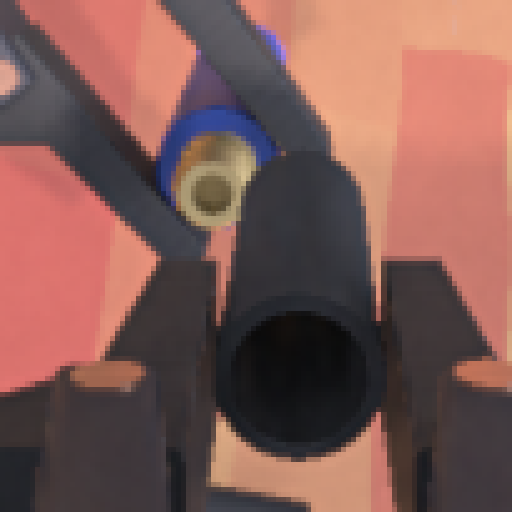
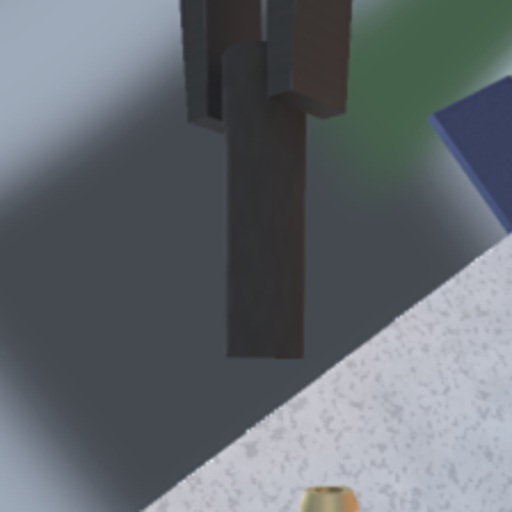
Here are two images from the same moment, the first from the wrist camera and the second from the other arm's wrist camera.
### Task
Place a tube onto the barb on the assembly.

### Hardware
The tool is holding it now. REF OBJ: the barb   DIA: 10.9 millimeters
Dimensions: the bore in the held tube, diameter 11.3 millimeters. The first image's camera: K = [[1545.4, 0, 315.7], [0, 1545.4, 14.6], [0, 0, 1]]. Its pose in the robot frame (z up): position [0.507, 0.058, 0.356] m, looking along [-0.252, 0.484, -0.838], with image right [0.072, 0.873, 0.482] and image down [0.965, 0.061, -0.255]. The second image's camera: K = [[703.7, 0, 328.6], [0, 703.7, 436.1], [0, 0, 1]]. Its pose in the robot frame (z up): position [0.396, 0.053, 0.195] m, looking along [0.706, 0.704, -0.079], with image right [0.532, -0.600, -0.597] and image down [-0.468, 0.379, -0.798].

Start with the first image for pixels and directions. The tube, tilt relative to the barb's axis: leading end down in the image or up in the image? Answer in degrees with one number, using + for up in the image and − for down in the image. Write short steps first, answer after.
Leading end at (302, 209)
50 mm back along its center line: (299, 376)
If it were straight, that would be at (303, 368)
The difference has a component of 7.2 px down in the image
At about 11.84 px/mm, that's 7.2 / 11.84 = 0.6 mm
Its rear end leans asin(0.6 / 50) = 1° that way, so its leading end points up in the image
=> +1
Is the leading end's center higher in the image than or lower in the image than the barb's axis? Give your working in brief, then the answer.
Leading end at (302, 209), barb at (211, 194)
Gap along the axis ≈ 23.1 mm
Pushed straight on, it lands at (302, 163)
Its miss has a component of 30.8 px up in the image
Scale that way ≈ 7.63 px/mm
Offset = 30.8 / 7.63 = 4.0 mm
=> Higher
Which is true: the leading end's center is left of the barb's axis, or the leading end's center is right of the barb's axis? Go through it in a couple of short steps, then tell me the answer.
Leading end at (302, 209), barb at (211, 194)
Gap along the axis ≈ 23.1 mm
Pushed straight on, it lands at (302, 163)
Its miss has a component of 90.5 px right
Scale that way ≈ 7.81 px/mm
Offset = 90.5 / 7.81 = 11.6 mm
=> Right
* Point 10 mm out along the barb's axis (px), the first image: (207, 214)
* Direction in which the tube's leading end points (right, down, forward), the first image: [0.00, -0.15, 0.99]
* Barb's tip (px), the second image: (329, 489)
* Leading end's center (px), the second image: (264, 357)
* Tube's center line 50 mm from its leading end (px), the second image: (265, 61)
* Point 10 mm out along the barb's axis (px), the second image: (329, 433)
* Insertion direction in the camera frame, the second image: [0.00, 0.99, 0.12]
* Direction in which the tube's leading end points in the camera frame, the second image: [-0.01, 0.99, 0.12]
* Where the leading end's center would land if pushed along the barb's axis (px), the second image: (265, 485)
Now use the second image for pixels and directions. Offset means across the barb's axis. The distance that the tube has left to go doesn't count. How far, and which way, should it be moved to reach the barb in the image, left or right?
11.3 mm right
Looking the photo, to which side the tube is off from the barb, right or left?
Left
